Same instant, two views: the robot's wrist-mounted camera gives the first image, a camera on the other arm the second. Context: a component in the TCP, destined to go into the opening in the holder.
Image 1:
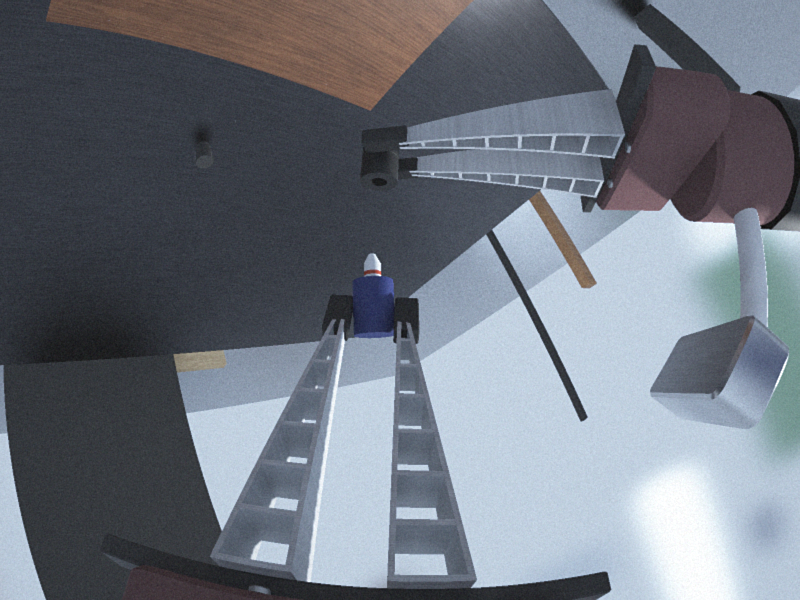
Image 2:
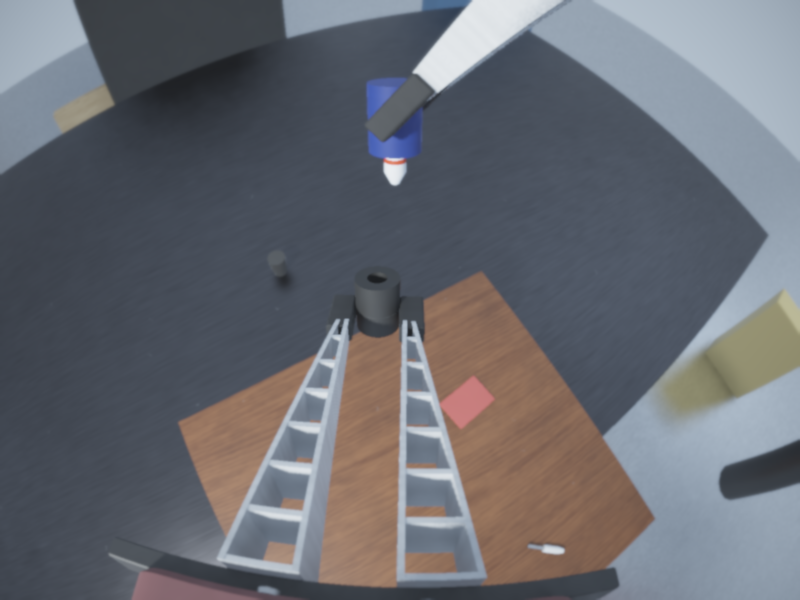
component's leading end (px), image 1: (371, 254)
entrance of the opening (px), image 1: (378, 182)
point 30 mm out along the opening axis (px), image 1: (375, 238)
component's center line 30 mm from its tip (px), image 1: (374, 322)
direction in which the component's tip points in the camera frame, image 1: [-0.05, -0.97, 0.22]
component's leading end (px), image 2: (395, 182)
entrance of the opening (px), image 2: (377, 277)
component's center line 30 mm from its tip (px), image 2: (395, 99)
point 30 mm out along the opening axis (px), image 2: (376, 208)
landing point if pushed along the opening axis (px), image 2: (394, 279)
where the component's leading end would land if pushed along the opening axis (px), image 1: (377, 175)
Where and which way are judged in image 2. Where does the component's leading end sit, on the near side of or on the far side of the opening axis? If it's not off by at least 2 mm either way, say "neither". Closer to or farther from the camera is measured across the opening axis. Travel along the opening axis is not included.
neither
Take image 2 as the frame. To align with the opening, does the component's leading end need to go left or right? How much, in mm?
left, 6.7 mm
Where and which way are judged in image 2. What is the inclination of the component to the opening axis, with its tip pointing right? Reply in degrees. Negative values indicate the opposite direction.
0.9
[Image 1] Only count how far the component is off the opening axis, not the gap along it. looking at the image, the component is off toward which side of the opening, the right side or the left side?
the left side
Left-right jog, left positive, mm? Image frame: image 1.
-1.0 mm
